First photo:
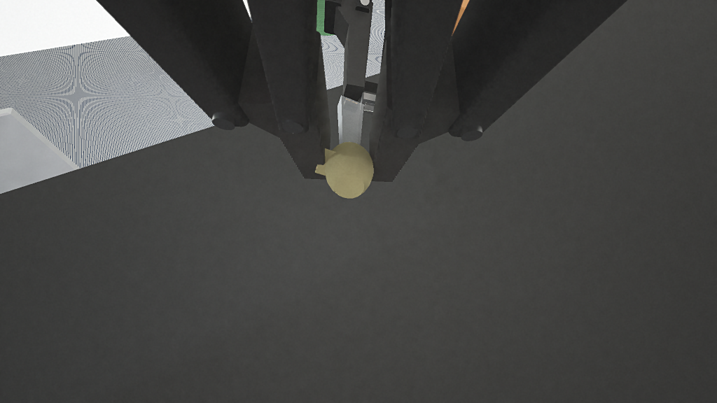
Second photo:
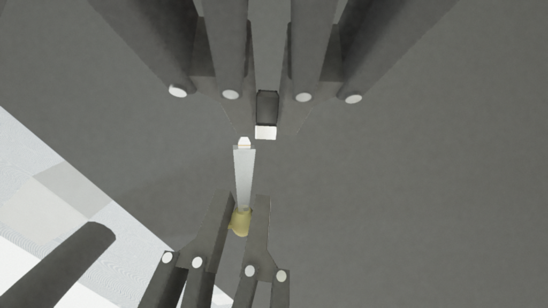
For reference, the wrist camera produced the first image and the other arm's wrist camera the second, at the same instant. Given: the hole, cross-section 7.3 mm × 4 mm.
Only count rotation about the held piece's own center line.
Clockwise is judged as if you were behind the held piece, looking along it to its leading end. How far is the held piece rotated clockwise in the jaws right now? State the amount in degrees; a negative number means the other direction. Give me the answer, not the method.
18.9

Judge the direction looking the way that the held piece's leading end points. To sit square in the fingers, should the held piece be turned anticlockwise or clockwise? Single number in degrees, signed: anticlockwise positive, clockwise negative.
18.9

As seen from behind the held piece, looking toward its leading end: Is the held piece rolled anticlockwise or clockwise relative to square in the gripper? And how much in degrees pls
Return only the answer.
Clockwise, 18.9°

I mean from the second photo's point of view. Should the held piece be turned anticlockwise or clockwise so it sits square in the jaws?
Clockwise
